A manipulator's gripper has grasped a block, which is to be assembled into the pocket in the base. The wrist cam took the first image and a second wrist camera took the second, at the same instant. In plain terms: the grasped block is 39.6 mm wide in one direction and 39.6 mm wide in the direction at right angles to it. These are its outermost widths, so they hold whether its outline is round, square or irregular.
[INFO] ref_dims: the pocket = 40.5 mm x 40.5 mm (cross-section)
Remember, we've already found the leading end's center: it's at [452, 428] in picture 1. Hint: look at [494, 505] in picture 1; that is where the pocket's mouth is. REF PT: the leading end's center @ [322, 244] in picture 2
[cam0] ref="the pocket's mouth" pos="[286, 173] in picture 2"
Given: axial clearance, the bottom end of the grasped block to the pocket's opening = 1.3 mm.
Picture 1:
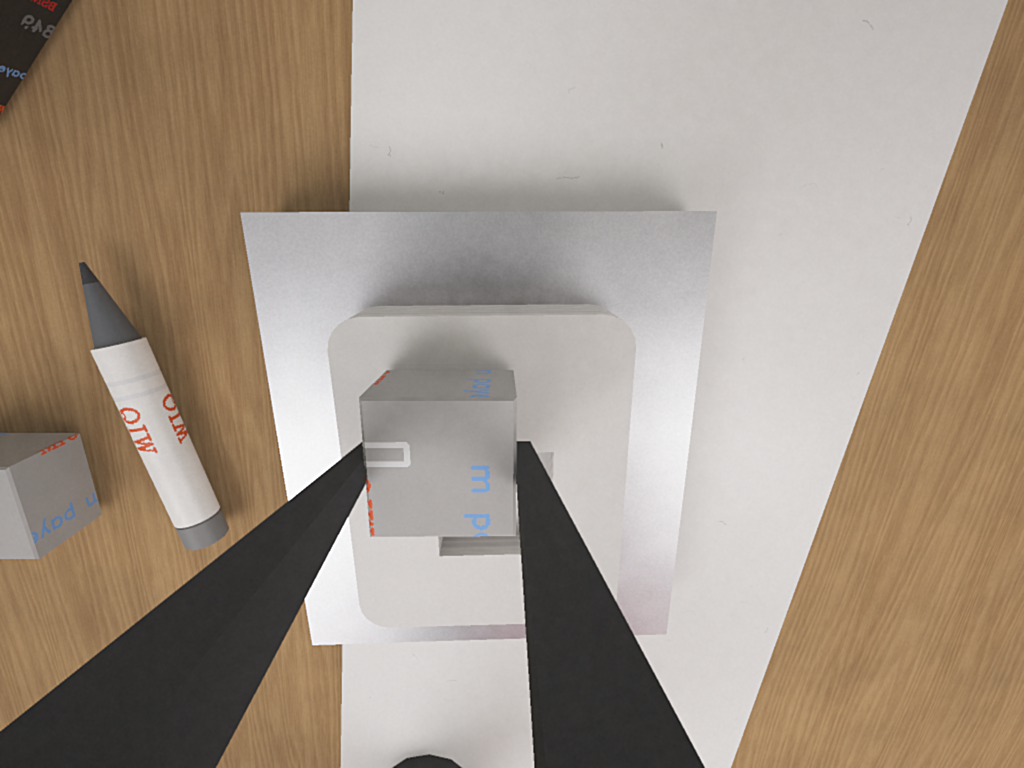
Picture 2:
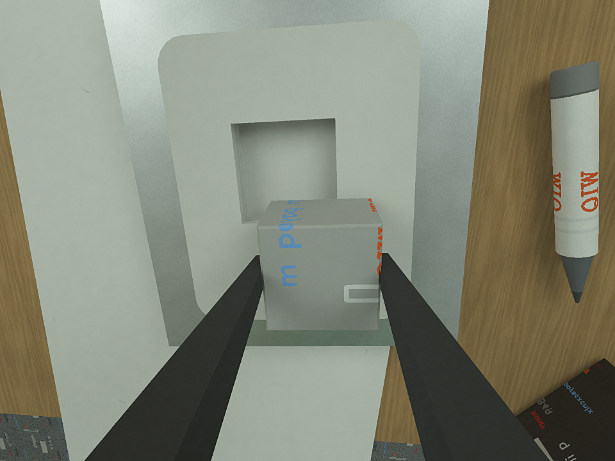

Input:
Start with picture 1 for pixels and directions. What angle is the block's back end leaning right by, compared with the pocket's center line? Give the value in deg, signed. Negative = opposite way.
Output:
-1
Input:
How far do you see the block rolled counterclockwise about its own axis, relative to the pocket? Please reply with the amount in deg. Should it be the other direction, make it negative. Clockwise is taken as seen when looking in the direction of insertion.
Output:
-1
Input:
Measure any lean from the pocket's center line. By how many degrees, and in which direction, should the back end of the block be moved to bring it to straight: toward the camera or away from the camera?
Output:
3°, away from the camera
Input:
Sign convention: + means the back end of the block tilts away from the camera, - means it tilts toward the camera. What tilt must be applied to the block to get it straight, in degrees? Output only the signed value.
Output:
+3
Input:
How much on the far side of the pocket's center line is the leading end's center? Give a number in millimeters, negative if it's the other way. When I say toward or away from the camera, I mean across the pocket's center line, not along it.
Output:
-28.3
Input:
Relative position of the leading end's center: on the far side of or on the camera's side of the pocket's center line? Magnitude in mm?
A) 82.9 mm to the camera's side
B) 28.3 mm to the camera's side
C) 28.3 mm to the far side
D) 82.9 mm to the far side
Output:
B
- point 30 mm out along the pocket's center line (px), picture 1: [494, 562]
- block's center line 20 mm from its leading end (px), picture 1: [445, 452]
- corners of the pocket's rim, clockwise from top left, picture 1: [433, 454], [553, 452], [551, 553], [439, 556]
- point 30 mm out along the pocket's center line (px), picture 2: [274, 187]
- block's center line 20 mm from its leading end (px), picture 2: [321, 265]
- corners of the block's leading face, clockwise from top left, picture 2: [273, 202], [368, 199], [366, 283], [280, 284]
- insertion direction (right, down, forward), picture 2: [0.06, -0.30, 0.95]
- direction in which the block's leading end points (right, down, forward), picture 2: [0.05, -0.35, 0.94]
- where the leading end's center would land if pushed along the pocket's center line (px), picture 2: [322, 243]
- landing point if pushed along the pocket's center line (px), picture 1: [452, 427]
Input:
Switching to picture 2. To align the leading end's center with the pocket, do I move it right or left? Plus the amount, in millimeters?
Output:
14.8 mm left
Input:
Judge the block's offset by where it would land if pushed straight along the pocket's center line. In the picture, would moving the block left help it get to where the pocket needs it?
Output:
Yes
